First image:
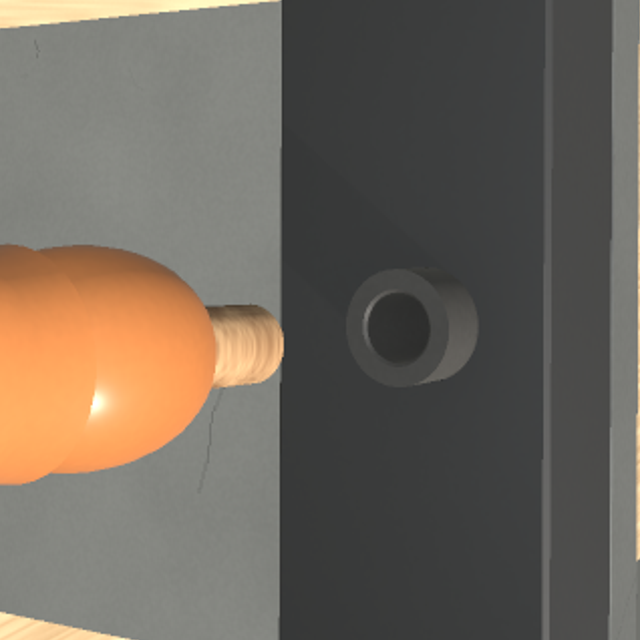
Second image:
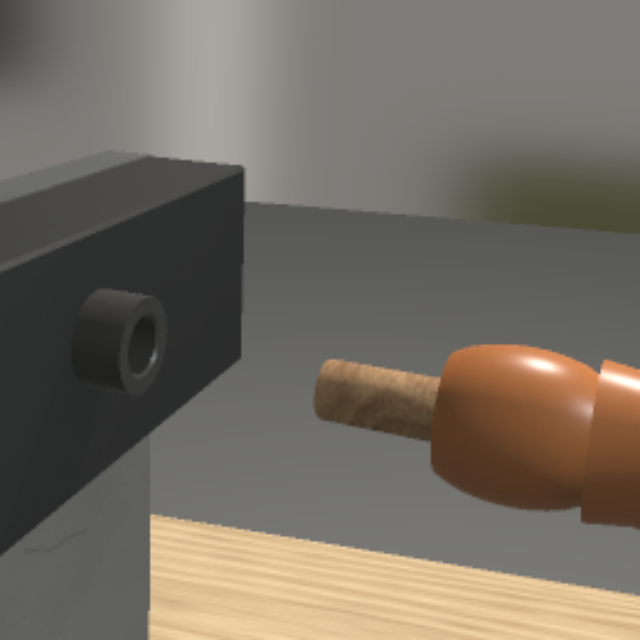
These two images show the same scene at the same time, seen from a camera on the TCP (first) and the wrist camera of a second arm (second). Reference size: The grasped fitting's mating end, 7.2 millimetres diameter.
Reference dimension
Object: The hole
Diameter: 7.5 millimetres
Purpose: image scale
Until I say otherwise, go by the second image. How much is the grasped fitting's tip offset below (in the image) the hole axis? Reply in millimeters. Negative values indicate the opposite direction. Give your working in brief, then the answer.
Tip at (324, 388), hole at (144, 345)
Gap along the axis ≈ 23.8 mm
Pushed straight in, it lands at (144, 356)
Its miss has a component of 10.7 px toward the bottom of the picture
Scale that way ≈ 8.07 px/mm
Offset = 10.7 / 8.07 = 1.3 mm
=> 1.3

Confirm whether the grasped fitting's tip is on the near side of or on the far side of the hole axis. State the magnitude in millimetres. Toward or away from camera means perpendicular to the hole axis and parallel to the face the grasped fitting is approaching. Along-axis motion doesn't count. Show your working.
The second image: tip at (324, 388), hole at (144, 345)
The first image: tip at (253, 343), hole at (396, 328)
Let g be the gap along the axis, d the offset away from the second image's camera, and s the offset downward in the second image
s ≈ 1.3 mm
In the second image it looks 21.6 mm out along the axis: 0.9 g + 0.44 d = 21.6
In the first image it looks -0.2 mm across the axis (down is positive): 0.85 d - 0.52 s = -0.2
Solving: g = 23.7 mm, d = 0.6 mm
=> Far side, 0.6 mm

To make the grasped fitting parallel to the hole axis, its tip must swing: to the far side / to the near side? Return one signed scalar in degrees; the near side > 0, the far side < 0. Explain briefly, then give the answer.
If it were straight, the grasped fitting would be seen about 74° from end-on
It's seen about 73° from end-on
Its back end leans 74 - 73 = 1° to the near side, so its tip points to the far side
=> 1

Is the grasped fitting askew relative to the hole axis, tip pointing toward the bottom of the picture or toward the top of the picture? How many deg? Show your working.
Tip at (324, 388)
30 mm back along its center line: (591, 440)
If it were straight, that would be at (592, 437)
The difference has a component of 2.9 px toward the bottom of the picture
At about 9.55 px/mm, that's 2.9 / 9.55 = 0.3 mm
Its back end leans asin(0.3 / 30) = 1° that way, so its tip points toward the top of the picture
=> Up, 1°
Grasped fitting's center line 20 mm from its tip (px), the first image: (103, 355)
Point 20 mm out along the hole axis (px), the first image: (289, 341)
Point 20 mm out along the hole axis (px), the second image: (294, 372)
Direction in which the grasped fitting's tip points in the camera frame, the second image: [-0.91, -0.12, 0.39]
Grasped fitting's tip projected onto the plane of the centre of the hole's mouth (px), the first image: (384, 327)

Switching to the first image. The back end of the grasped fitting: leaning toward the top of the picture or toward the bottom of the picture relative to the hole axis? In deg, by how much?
Up, 1°
